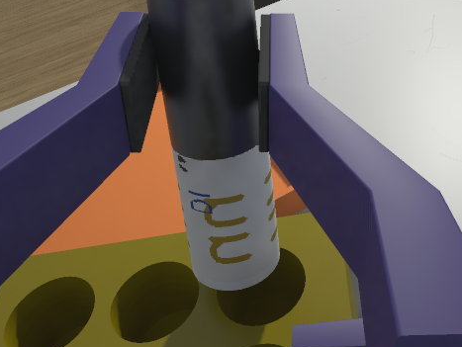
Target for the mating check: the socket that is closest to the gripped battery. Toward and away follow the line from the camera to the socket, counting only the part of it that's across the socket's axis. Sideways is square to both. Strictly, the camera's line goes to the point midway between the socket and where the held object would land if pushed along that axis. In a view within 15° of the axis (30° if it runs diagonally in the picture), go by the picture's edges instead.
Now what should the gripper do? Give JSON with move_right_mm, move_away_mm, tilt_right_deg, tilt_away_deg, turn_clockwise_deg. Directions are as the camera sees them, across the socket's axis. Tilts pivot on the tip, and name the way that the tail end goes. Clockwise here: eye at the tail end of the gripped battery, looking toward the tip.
{"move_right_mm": 3.6, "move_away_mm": -5.1, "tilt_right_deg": -8, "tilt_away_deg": -8, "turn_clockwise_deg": 0}
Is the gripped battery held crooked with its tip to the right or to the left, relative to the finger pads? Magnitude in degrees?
5° right
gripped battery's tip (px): (236, 258)
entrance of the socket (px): (261, 283)
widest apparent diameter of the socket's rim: 93 px
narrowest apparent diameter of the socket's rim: 75 px
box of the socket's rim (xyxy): [216, 246, 305, 326]
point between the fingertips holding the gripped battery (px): (209, 46)
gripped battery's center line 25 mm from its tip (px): (224, 170)
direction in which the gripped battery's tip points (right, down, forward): [0.06, 0.93, 0.37]
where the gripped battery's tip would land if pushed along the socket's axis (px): (241, 272)
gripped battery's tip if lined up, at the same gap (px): (256, 268)
